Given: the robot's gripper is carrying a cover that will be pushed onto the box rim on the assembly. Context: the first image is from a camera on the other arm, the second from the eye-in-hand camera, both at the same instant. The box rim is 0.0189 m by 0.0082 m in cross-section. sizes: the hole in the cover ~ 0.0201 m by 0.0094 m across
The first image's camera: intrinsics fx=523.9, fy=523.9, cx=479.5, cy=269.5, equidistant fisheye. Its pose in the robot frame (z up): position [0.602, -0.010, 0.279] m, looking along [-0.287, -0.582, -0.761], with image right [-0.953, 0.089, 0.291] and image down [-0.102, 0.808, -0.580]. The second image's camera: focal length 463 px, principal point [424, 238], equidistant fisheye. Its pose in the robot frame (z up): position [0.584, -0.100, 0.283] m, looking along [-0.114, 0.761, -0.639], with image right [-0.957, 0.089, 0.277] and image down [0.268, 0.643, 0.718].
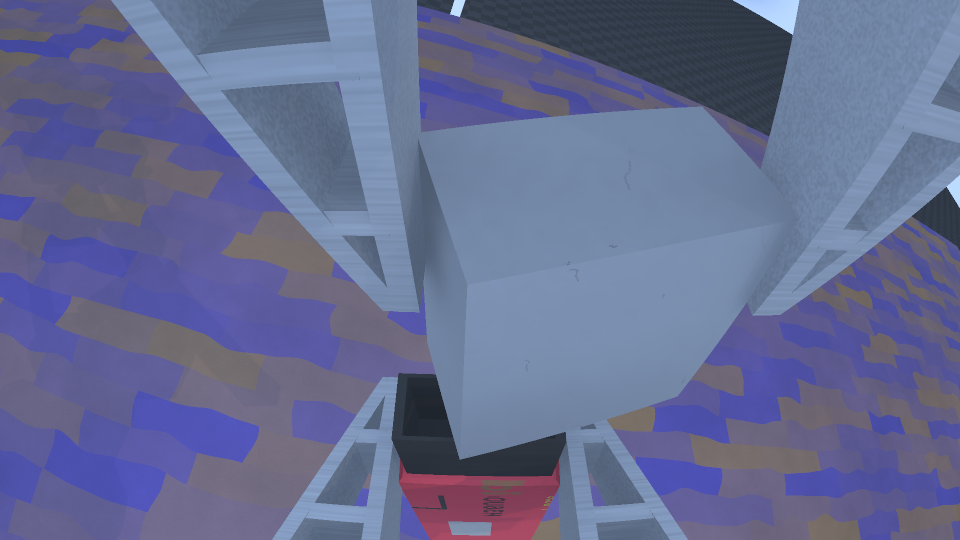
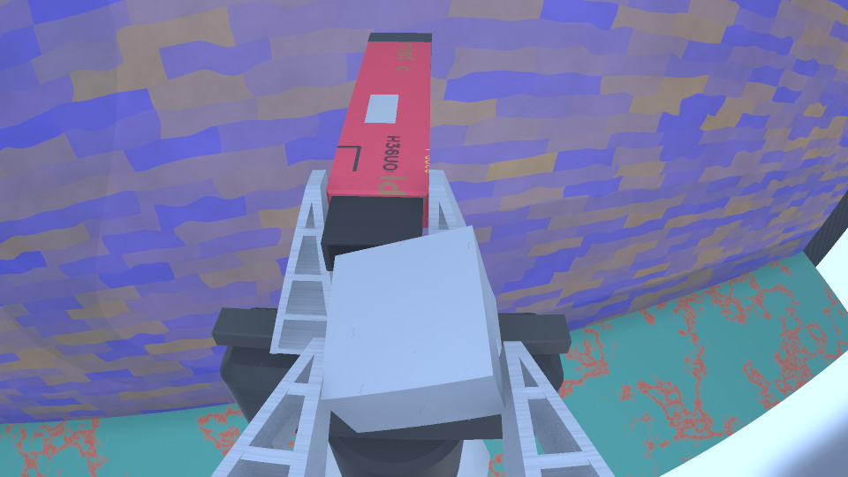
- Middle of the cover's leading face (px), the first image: [553, 372]
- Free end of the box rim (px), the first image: [479, 407]
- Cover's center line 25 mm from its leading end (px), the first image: [608, 201]
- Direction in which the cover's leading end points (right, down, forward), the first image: [-0.05, 0.64, 0.77]
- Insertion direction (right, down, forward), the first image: [0.00, 0.63, 0.78]
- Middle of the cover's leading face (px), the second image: [413, 265]
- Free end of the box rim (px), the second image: [372, 259]
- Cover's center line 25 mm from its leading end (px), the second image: [416, 391]
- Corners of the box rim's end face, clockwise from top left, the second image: [320, 243], [421, 245], [421, 273], [326, 270]
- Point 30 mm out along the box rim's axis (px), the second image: [356, 406]
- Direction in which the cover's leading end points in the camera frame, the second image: [-0.03, -0.72, 0.70]
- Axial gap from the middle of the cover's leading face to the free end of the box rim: 3.5 mm
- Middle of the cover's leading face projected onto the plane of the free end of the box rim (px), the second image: [413, 250]
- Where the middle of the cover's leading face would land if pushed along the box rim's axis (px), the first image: [549, 386]

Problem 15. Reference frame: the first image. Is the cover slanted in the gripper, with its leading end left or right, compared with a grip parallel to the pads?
Left

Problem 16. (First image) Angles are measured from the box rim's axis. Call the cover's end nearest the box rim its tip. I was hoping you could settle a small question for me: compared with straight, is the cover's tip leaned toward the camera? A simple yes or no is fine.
Yes

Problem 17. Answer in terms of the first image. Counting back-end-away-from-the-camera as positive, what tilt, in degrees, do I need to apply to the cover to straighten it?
-1.5 degrees

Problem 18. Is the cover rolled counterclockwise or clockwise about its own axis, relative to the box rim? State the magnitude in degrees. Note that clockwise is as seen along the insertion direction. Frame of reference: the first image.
Counterclockwise, 17.0 deg

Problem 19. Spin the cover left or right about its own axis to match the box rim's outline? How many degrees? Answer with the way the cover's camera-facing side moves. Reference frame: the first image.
Left, 17.0 deg

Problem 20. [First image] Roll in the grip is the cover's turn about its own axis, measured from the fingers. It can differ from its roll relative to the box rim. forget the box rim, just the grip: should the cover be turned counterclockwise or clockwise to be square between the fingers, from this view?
clockwise

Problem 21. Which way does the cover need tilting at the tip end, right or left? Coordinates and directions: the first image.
Right

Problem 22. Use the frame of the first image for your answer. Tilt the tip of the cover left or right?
Right

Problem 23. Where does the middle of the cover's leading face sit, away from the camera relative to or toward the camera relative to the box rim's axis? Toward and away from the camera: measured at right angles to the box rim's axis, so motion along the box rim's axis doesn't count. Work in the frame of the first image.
Away

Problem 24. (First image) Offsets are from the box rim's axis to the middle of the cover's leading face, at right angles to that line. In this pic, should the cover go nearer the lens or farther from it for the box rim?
Nearer

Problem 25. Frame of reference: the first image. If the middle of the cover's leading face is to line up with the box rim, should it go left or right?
Left

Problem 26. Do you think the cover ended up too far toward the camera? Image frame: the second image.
Yes

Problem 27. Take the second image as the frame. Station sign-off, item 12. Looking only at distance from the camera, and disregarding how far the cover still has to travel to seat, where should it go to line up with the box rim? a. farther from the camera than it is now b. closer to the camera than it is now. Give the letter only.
a
